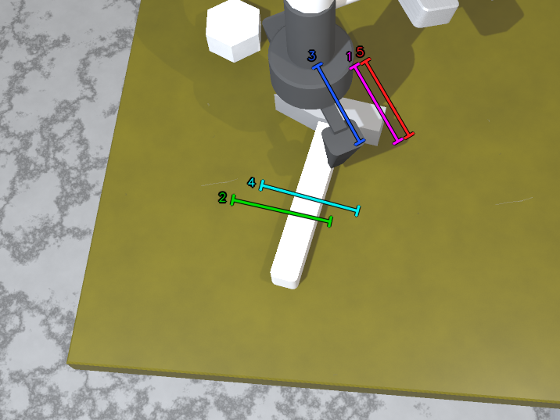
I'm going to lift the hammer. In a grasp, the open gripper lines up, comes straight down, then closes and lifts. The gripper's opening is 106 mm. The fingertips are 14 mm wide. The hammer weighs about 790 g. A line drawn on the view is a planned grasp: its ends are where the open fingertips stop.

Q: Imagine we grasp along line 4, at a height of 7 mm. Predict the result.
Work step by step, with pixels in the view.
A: Open fingertips: (261, 185) and (357, 210)
Way in: clear.
The fingers overlap it by 17 mm from their tips.
Width at the pads: 27 mm
Once gripped, the pads press on it head-on.
Weight: about 790 g
Center of mass: (335, 124), 89 mm horizontally from the middle of where it's gripped
That's more twist than the pads can resist.
Answer: It swings in the fingers, since they grip too far from its center of mass.
